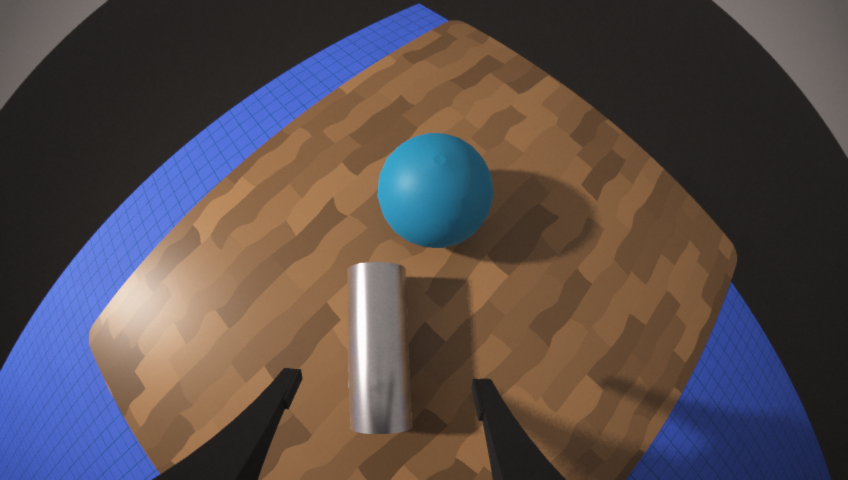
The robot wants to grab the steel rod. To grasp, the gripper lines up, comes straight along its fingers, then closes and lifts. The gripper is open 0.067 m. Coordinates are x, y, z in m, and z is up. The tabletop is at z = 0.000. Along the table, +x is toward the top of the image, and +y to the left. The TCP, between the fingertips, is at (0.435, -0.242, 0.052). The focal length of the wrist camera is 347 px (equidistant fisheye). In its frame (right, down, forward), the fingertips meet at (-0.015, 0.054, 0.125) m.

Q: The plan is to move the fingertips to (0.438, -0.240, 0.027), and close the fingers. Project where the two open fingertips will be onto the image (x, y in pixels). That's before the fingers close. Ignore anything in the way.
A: (315, 367) and (458, 374)

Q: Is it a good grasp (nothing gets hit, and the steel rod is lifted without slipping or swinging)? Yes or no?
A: No
